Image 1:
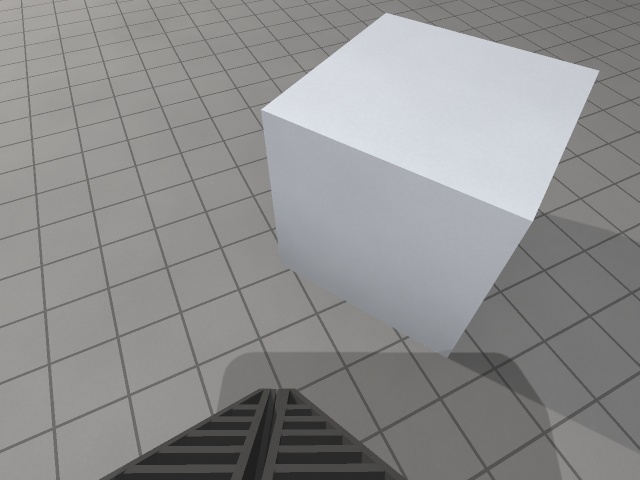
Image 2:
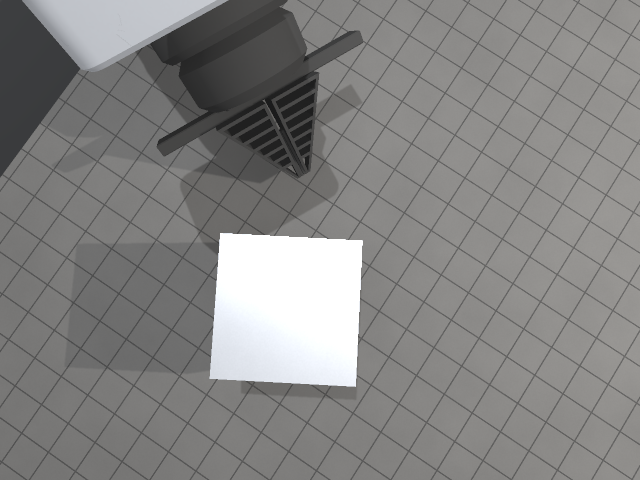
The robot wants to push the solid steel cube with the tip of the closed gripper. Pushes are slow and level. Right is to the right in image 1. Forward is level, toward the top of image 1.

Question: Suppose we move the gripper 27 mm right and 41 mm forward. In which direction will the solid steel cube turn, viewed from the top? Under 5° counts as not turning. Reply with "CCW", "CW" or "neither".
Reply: neither
